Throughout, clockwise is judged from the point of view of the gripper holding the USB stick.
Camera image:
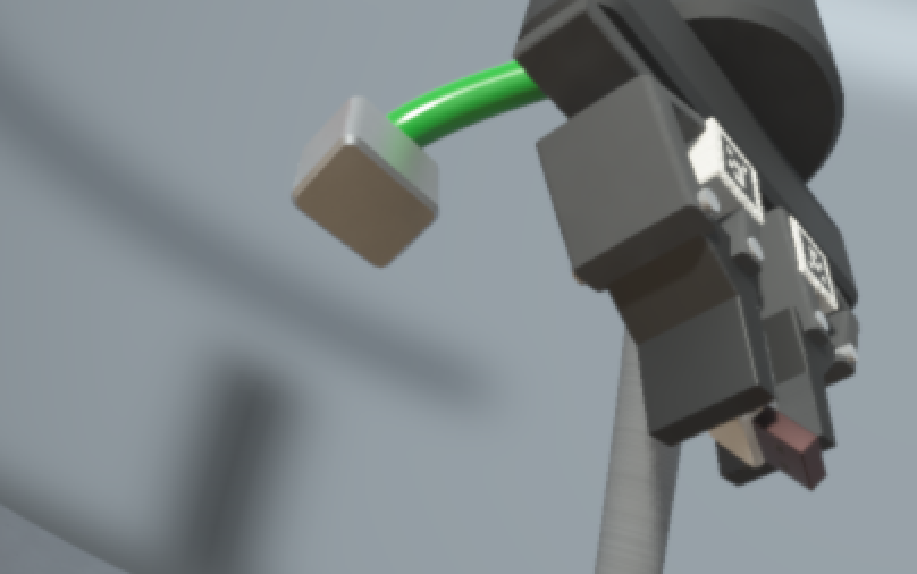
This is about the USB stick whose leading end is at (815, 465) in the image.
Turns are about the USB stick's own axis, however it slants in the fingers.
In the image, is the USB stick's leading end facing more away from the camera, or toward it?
Toward
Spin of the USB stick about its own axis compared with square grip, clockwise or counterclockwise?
Counterclockwise
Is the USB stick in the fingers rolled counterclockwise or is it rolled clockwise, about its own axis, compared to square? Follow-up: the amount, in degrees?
22.5° counterclockwise
